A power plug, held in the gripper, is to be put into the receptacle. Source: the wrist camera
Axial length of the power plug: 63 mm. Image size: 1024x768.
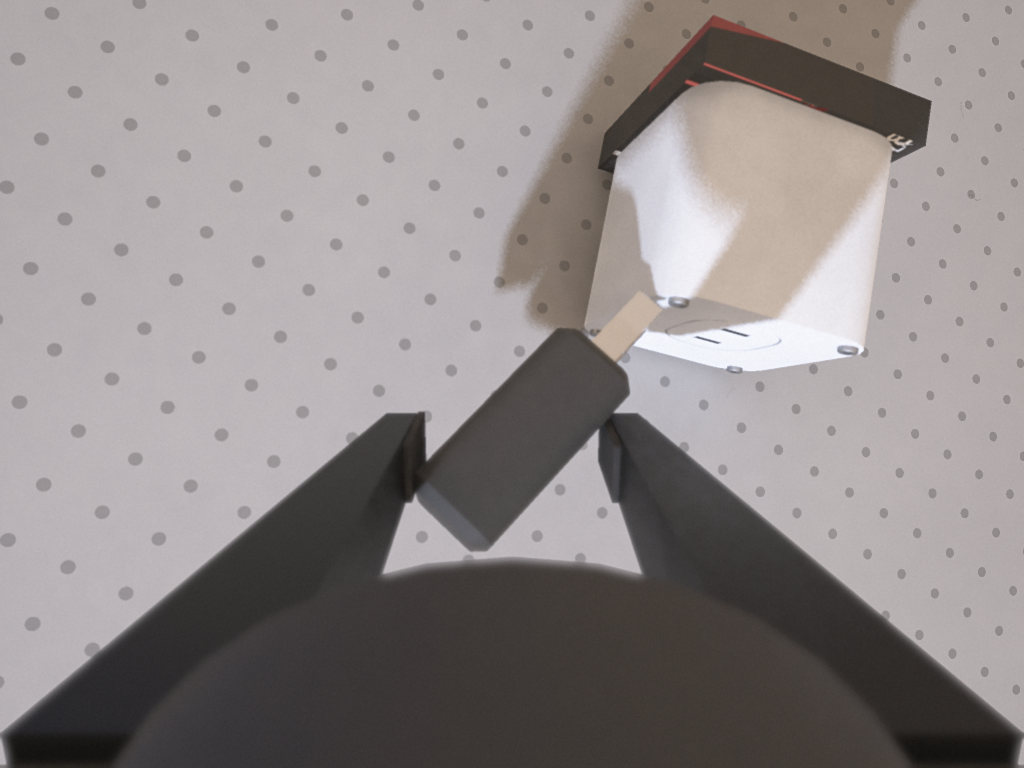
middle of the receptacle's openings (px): [720, 336]
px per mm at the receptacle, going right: 4.2
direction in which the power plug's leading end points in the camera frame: [0.67, -0.69, 0.26]
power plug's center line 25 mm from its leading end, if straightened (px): [622, 422]
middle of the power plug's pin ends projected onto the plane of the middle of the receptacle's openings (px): [645, 299]

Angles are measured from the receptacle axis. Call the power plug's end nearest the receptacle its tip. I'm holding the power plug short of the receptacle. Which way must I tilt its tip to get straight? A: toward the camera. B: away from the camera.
A

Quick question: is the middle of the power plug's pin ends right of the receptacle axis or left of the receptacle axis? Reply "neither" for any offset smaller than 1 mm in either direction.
left

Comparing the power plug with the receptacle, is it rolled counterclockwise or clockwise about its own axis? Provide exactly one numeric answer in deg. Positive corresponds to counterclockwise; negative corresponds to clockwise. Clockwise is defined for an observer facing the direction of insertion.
14.5

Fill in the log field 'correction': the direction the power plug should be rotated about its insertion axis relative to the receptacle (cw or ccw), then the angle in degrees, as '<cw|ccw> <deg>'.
cw 14.5

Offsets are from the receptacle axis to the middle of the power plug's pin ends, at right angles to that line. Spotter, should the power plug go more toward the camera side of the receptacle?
No

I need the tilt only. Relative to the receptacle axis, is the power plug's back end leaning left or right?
left
